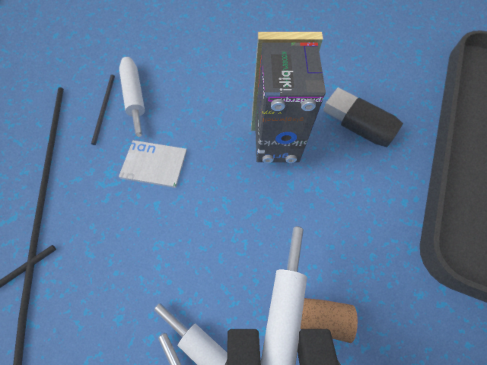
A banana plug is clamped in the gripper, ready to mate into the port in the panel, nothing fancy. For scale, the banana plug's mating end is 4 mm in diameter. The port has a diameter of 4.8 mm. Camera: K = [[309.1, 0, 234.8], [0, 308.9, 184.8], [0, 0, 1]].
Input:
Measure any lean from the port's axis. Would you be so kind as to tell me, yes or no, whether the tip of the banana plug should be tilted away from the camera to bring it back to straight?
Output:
No
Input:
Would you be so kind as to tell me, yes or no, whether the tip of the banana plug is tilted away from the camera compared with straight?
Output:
Yes
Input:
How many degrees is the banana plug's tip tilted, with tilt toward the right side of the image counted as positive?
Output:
13°
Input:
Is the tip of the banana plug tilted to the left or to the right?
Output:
The tip is tilted to the right.
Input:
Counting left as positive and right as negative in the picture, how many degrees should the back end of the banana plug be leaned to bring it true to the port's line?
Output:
-13°
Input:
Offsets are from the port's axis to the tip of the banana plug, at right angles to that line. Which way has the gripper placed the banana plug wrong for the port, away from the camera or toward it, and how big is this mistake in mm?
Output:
Toward the camera, 4.4 mm.
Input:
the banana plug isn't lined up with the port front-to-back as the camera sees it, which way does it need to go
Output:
back, away from the camera
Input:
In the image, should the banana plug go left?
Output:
Yes
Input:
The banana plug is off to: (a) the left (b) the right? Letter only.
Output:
b
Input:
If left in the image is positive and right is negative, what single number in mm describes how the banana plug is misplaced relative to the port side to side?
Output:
-1.8 mm
